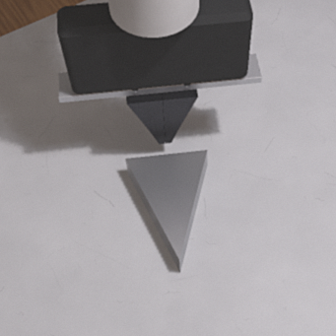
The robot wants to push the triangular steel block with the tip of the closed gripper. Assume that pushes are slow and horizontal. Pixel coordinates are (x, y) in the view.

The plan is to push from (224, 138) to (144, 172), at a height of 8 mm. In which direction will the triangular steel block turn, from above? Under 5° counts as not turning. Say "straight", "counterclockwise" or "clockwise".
counterclockwise
